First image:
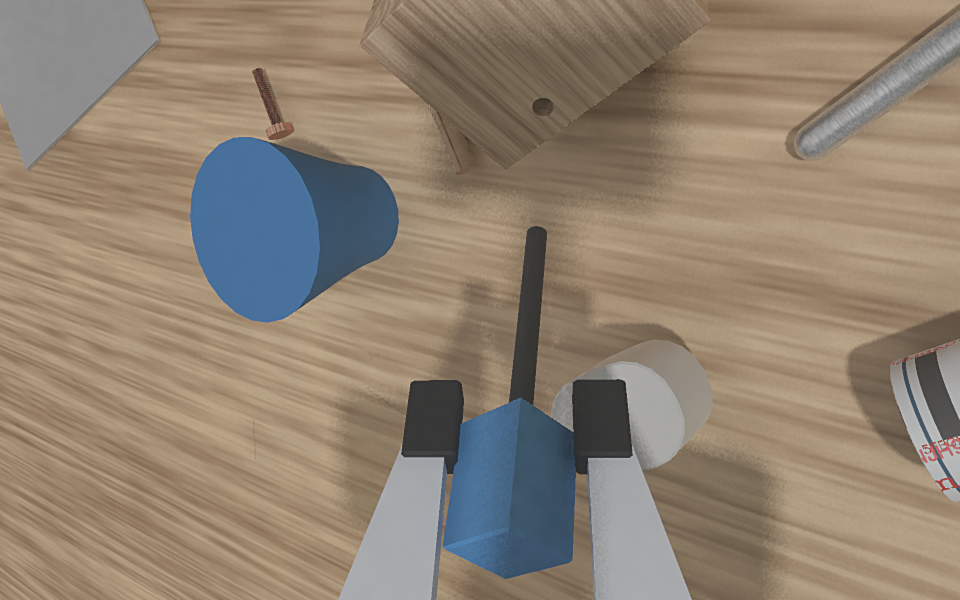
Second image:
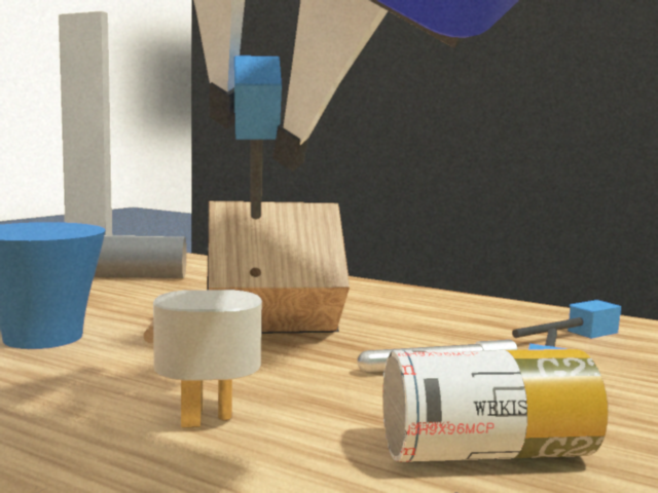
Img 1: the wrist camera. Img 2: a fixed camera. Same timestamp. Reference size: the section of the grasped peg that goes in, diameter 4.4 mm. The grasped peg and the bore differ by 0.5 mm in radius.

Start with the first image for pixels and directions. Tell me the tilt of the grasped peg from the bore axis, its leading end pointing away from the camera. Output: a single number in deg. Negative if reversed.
-1.4
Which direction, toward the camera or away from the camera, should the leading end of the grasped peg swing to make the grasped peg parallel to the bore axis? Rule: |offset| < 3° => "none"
none
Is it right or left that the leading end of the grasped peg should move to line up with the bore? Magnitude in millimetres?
0 mm
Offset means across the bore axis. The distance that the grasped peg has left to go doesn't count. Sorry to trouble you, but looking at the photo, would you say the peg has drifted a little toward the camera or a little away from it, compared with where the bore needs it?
away
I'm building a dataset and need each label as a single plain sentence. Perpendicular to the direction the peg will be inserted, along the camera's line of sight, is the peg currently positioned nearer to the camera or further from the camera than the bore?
It is positioned further from the camera.
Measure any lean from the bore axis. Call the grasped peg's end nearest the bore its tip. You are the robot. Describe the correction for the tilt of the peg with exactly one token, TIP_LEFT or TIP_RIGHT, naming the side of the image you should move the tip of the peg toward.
TIP_LEFT
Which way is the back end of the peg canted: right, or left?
It's canted left.
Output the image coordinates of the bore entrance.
(543, 107)
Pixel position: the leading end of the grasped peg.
(536, 233)
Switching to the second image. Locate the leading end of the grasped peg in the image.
(255, 215)
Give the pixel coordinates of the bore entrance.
(255, 272)
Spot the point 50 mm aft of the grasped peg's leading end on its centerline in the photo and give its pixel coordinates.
(256, 120)
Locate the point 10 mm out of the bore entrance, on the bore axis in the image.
(256, 259)
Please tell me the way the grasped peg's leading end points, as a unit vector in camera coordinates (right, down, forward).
[-0.09, 0.61, 0.79]
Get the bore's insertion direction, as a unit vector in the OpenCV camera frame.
[-0.14, 0.60, 0.79]
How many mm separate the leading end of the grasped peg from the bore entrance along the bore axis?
43 mm
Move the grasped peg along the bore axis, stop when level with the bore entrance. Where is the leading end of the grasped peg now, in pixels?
(250, 275)
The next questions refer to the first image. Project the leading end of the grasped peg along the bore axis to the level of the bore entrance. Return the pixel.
(540, 116)
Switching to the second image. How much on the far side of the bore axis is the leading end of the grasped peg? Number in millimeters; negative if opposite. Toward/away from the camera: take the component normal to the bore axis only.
-2
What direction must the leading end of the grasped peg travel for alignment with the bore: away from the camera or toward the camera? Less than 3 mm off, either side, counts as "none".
none
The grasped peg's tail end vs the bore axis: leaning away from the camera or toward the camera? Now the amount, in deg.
away, 0.3°
